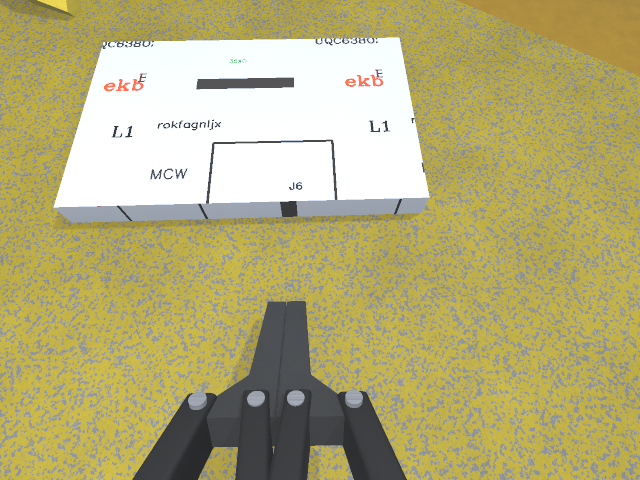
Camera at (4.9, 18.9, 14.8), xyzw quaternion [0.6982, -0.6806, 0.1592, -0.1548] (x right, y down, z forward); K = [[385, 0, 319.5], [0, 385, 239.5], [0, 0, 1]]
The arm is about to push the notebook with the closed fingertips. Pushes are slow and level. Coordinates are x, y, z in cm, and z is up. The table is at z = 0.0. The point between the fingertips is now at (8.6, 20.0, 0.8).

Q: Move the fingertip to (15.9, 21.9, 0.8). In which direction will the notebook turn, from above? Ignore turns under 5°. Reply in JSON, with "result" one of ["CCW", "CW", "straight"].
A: {"result": "straight"}
